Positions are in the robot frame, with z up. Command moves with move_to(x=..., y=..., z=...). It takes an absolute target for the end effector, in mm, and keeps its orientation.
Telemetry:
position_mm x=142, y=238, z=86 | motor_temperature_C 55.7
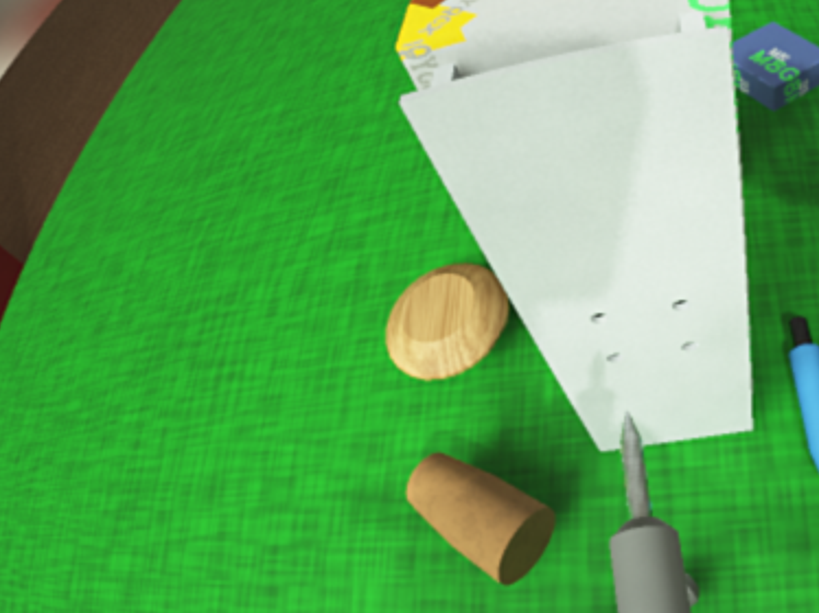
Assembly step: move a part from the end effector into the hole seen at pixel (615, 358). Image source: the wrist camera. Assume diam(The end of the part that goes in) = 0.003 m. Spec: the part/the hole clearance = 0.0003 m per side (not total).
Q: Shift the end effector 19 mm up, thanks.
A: move_to(x=142, y=238, z=105)

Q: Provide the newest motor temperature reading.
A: 55.7 C
